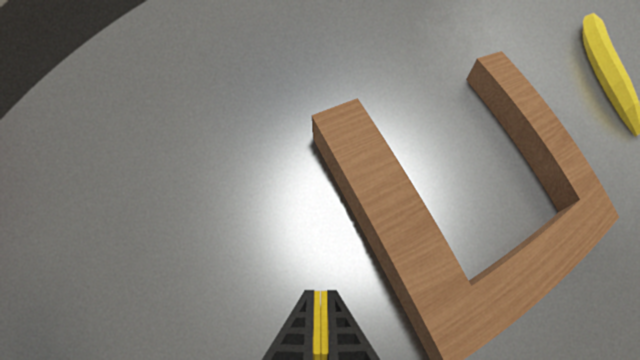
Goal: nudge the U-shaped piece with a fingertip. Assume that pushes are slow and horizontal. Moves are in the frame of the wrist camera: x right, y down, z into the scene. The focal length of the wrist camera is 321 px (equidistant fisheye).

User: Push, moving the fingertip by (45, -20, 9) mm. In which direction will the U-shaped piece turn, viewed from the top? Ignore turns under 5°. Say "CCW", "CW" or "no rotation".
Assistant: no rotation

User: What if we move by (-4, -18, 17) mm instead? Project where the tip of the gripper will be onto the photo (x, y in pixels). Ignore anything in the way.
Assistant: (311, 244)
